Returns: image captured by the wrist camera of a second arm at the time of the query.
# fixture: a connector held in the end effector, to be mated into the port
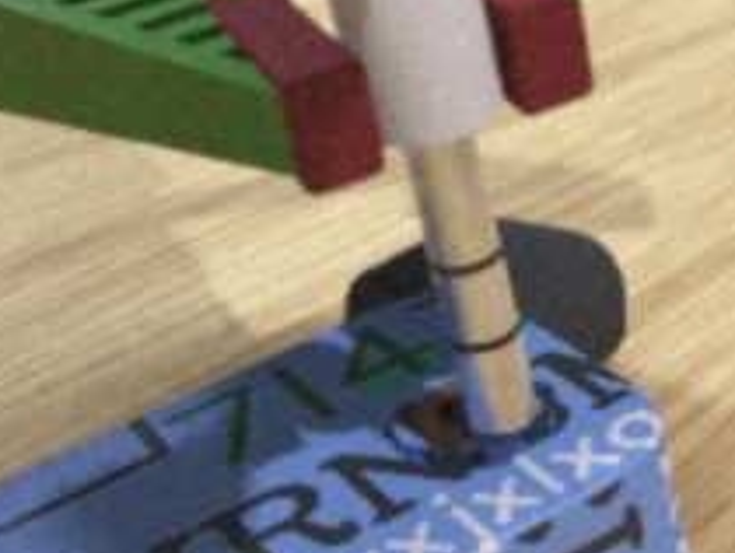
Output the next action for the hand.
Move the connector 2.5 mm left and 7.7 mm farther from the camera. Then push it straight in.
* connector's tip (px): [505, 422]
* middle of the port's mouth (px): [473, 406]
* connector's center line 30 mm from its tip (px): [432, 118]
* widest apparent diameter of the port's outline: 73 px
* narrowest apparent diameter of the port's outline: 37 px
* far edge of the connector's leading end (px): [502, 410]
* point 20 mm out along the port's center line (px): [426, 216]
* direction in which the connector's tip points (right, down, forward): [0.22, 0.93, 0.29]
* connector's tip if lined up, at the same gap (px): [468, 387]
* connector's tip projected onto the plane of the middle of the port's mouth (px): [510, 442]
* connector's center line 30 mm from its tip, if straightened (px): [432, 118]
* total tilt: 0.0°
